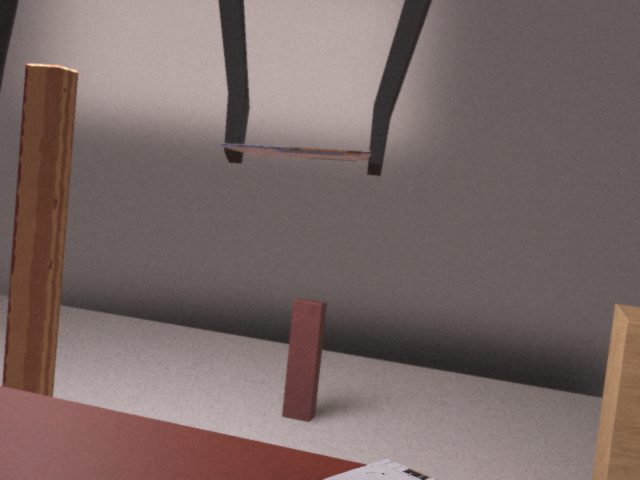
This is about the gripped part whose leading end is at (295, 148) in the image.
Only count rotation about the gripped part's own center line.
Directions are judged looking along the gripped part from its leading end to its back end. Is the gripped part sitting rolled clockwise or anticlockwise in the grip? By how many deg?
Anticlockwise, 2 degrees
